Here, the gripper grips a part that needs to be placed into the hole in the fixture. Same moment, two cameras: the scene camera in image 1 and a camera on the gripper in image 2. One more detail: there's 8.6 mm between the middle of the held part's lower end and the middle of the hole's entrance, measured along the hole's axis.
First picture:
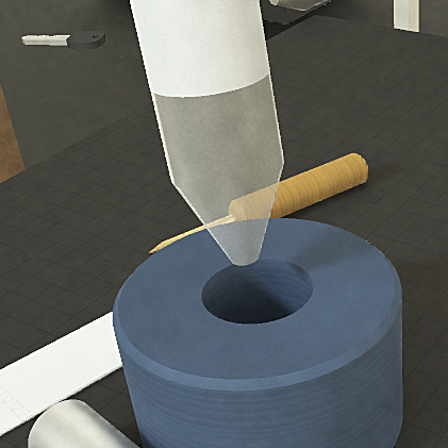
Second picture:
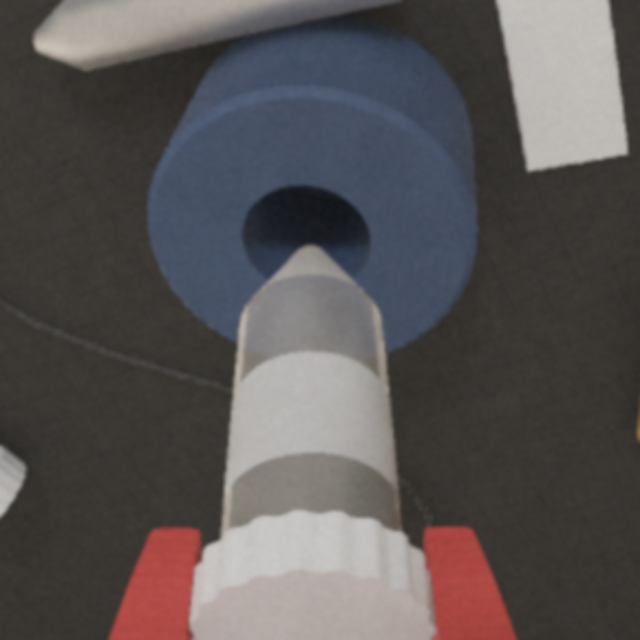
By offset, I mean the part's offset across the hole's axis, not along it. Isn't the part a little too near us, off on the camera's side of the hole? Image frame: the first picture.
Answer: No
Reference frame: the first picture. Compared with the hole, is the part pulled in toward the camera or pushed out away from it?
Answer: Pushed out
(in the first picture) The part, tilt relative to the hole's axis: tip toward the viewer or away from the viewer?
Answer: toward
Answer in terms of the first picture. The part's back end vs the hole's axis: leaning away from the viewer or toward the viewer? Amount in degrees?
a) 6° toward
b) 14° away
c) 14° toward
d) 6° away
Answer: d
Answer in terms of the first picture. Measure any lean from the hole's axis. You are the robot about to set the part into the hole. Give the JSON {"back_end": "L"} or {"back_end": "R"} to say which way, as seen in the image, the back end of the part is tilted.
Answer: {"back_end": "L"}
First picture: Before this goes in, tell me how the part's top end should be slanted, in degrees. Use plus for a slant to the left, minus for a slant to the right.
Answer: -3°
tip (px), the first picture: (245, 259)
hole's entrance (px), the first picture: (257, 289)
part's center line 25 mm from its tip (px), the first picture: (226, 163)
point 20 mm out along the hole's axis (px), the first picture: (248, 221)
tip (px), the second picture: (310, 259)
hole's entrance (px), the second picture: (306, 241)
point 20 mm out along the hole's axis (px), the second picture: (293, 297)
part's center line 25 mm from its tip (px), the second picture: (311, 335)
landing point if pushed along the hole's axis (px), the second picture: (315, 236)
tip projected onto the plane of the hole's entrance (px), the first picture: (249, 287)
